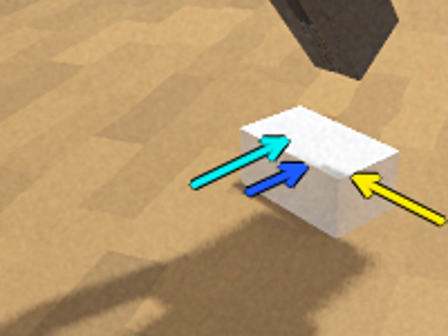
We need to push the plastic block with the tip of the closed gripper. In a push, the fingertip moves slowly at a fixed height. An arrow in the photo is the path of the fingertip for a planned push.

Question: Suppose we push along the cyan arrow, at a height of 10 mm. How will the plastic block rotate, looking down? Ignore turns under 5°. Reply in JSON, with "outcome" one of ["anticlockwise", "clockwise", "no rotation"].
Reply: {"outcome": "clockwise"}
